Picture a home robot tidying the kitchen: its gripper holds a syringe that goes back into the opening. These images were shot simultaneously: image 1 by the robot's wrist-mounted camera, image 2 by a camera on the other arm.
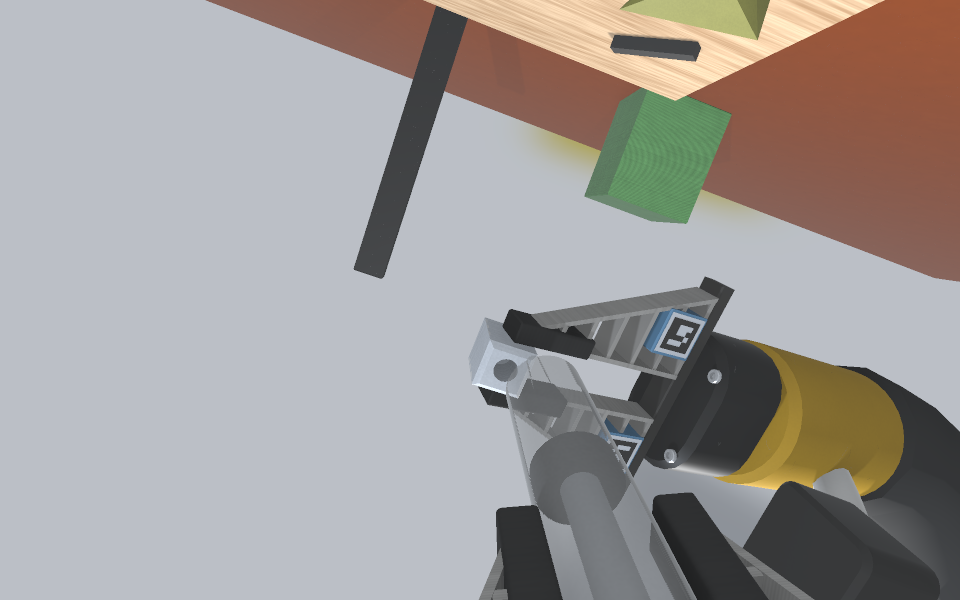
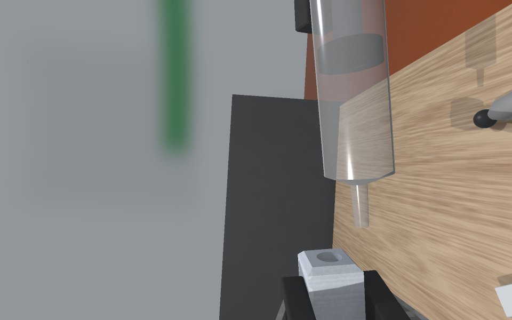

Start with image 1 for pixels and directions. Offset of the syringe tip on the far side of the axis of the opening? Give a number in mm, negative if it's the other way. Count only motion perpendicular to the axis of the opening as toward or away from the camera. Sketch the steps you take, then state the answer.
Image 1: tip at (533, 361), opening at (505, 370)
Image 2: tip at (361, 225), opening at (329, 256)
Let g be the gap along the axis, d the offset away from image 1's camera, and s the offset to the right in image 1
s ≈ 8.6 mm
In image 1 it looks -0.4 mm out along the axis: 0.45 g + 0.89 d - 0.05 s = -0.4
In image 2 it looks 9.1 mm out along the axis: 0.92 g - 0.32 d - 0.23 s = 9.1
Solving: g = 10.3 mm, d = -5.1 mm
So: -5.1
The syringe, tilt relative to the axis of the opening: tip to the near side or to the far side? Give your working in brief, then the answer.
If it were straight, the syringe would be seen about 27° from end-on
It's seen about 29° from end-on
Its tail end leans 29 - 27 = 2° to the far side, so its tip points to the near side
So: near side
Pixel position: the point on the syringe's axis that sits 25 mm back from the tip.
(550, 409)
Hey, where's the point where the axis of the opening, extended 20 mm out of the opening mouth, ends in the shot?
(514, 402)
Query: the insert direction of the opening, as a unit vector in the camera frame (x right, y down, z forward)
[-0.07, -0.31, 0.95]
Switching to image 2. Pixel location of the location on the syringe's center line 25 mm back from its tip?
(355, 142)
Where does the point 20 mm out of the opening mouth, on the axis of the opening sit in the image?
(326, 193)
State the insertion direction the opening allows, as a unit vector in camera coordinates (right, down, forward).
[0.06, 1.00, 0.06]
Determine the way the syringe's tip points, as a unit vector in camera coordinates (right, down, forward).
[0.10, 0.99, 0.07]
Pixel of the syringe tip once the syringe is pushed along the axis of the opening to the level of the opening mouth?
(363, 259)
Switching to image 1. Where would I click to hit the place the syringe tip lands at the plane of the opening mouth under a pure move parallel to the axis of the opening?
(527, 347)
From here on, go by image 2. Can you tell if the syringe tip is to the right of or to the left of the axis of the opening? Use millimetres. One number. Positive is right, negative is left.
10.0
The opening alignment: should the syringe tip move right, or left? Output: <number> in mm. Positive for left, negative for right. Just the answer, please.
10.0
